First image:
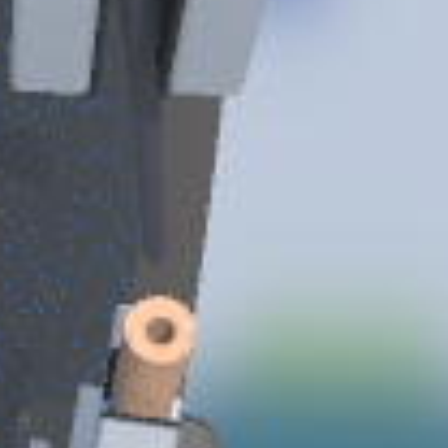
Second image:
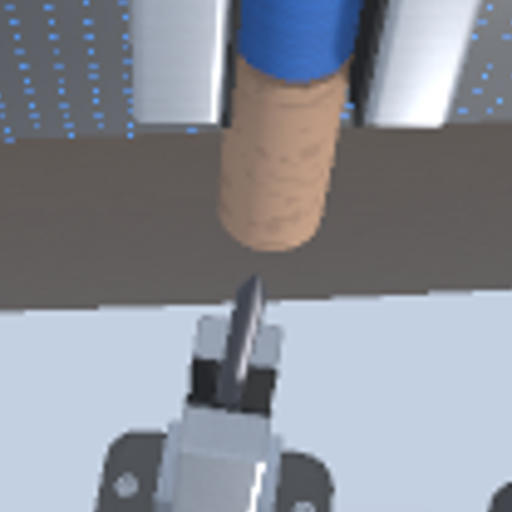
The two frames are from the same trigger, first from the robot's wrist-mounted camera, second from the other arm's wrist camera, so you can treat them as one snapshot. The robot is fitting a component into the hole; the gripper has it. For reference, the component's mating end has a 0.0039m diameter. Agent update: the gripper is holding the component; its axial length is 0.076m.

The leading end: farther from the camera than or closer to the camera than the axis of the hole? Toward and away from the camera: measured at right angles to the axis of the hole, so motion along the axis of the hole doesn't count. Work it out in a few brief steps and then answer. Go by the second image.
The second image: leading end at (256, 276), hole at (270, 206)
The first image: leading end at (155, 267), hole at (160, 329)
Let g be the gap along the axis, d the offset away from the second image's camera, and s the offset to the right in the second image
s ≈ -0.5 mm
In the second image it looks 8.4 mm out along the axis: 0.56 g - 0.83 d = 8.4
In the first image it looks -2.8 mm across the axis (right is positive): -0.96 d + 0.28 s = -2.8
Solving: g = 19.1 mm, d = 2.8 mm
=> Farther
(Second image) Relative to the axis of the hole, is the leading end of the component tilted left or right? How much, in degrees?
2° right
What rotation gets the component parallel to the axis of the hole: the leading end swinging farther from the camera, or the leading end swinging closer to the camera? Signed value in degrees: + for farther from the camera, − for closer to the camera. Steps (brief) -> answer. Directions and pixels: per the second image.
Leading end at (256, 276)
50 mm back along its center line: (226, 400)
If it were straight, that would be at (233, 442)
The difference has a component of 38.6 px farther from the camera
At about 5.9 px/mm, that's 38.6 / 5.9 = 6.5 mm
Its rear end leans asin(6.5 / 50) = 7° that way, so its leading end points closer to the camera
=> 7
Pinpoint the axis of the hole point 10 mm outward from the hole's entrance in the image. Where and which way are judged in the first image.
(167, 299)
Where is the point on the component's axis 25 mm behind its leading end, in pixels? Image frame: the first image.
(149, 163)
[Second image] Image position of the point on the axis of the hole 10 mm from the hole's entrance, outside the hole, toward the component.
(263, 255)
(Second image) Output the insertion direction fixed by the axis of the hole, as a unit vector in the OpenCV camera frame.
[0.00, -0.58, -0.81]
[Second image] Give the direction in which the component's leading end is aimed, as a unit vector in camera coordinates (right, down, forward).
[0.02, -0.46, -0.89]
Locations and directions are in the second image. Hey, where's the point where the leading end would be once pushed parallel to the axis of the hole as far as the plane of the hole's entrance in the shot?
(268, 185)
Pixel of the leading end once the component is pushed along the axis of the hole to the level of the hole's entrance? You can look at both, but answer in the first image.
(142, 326)
